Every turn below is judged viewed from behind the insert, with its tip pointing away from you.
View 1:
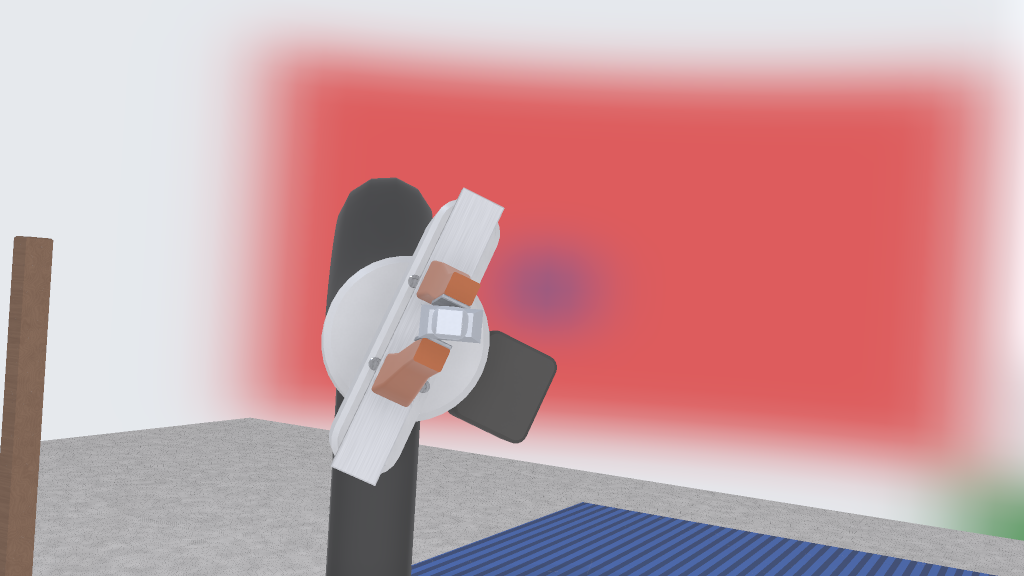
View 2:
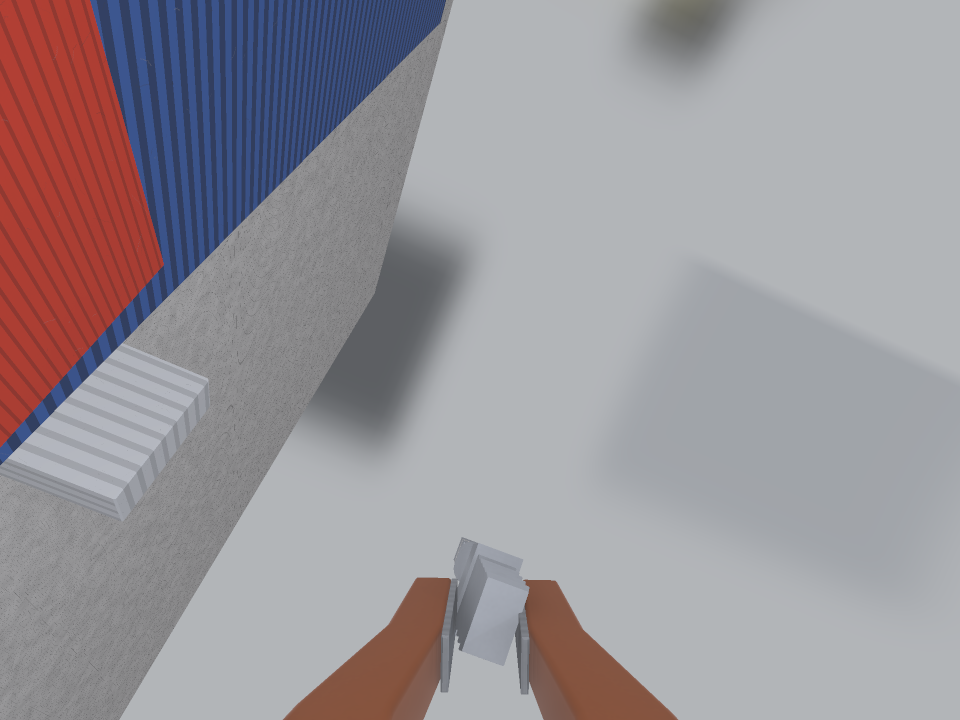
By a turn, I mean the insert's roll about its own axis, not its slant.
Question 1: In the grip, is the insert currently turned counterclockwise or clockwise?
clockwise
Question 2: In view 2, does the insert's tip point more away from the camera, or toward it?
away
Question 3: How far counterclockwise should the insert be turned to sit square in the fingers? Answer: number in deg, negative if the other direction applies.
19.6
